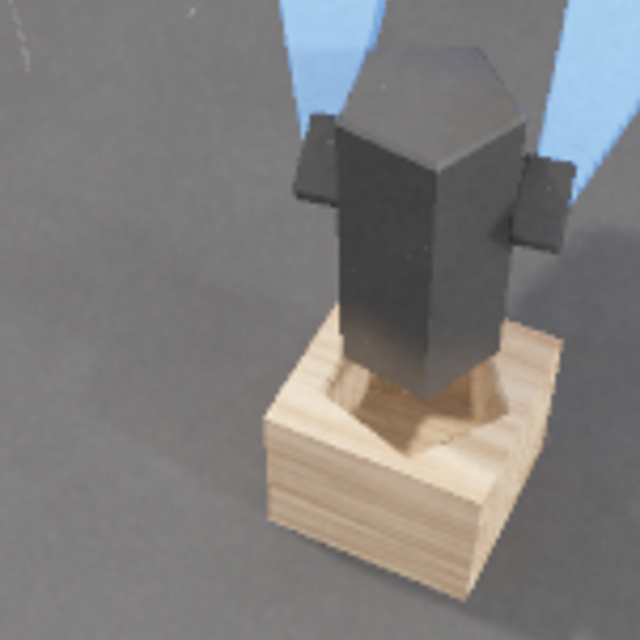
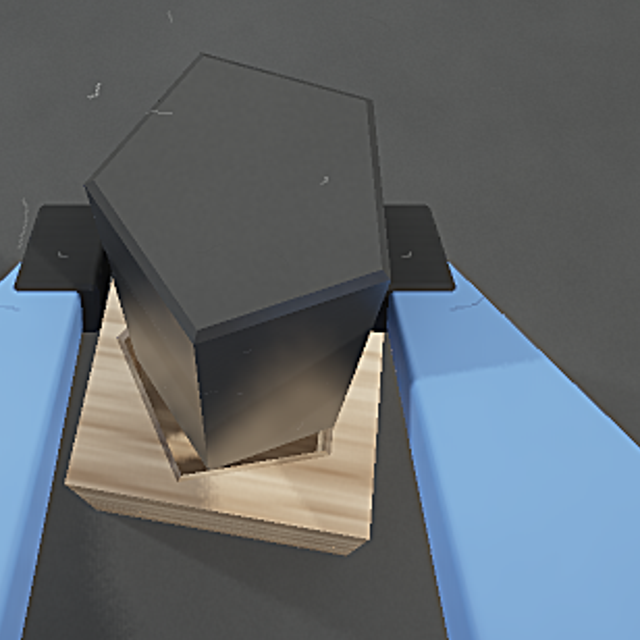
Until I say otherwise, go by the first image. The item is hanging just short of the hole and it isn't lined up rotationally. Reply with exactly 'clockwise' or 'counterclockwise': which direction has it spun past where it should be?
counterclockwise
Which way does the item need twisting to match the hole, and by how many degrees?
Clockwise, 9.1°
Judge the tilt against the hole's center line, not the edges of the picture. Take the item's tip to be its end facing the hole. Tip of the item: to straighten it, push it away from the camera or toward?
Toward
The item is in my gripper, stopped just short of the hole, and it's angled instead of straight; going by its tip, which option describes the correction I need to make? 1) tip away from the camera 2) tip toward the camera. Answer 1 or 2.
2
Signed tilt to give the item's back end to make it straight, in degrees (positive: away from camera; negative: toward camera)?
+2.1°
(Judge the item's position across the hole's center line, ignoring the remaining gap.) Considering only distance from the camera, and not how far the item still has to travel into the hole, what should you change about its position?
Move it closer to the camera
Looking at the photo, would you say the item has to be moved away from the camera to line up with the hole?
No
